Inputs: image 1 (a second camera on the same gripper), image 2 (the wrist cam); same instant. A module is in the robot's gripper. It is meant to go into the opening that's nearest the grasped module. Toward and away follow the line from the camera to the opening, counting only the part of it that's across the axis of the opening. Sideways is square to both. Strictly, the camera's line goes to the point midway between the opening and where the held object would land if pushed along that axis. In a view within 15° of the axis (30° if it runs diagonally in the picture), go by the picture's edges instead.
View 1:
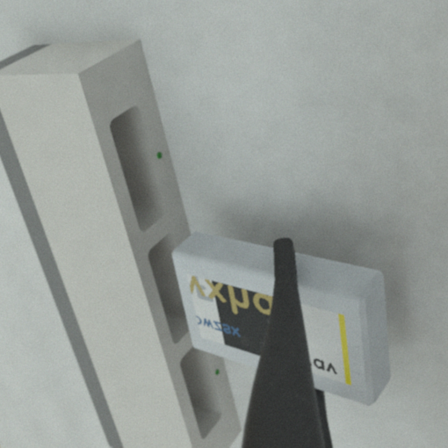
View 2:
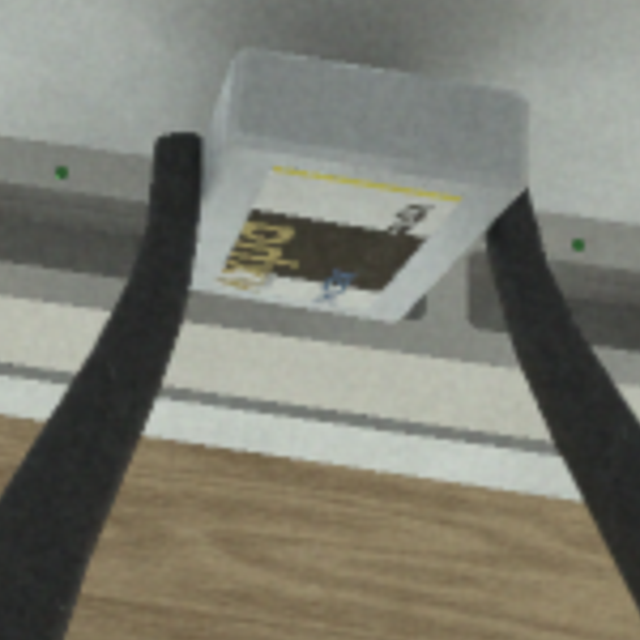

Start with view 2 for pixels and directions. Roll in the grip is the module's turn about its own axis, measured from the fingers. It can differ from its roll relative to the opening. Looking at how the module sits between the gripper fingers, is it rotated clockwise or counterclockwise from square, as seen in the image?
Clockwise
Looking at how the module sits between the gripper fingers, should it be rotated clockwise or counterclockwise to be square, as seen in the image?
Counterclockwise
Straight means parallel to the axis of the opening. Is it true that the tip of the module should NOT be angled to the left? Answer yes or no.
yes
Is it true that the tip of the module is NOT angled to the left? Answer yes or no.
no
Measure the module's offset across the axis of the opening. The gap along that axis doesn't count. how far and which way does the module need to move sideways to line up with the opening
3.7 mm right
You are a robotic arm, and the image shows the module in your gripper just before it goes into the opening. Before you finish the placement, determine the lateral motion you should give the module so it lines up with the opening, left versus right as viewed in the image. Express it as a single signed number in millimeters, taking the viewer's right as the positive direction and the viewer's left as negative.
+3.7 mm
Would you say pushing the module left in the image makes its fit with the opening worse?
Yes
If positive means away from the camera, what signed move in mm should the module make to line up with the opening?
+7.1 mm
